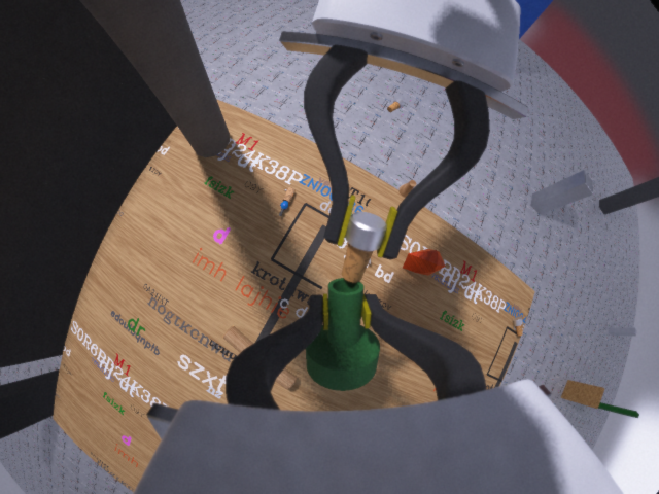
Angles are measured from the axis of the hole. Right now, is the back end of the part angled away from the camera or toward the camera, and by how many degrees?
Toward the camera, 12 degrees

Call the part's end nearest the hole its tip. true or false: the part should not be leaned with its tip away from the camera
true

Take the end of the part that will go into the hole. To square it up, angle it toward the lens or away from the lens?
Toward the lens

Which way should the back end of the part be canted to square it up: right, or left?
It should be canted left.

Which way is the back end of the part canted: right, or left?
It's canted right.

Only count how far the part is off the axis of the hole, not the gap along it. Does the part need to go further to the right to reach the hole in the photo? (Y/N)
N

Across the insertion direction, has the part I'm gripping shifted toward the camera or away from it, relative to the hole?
It has shifted away from the camera.

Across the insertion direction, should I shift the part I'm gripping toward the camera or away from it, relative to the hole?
I should shift it toward the camera.
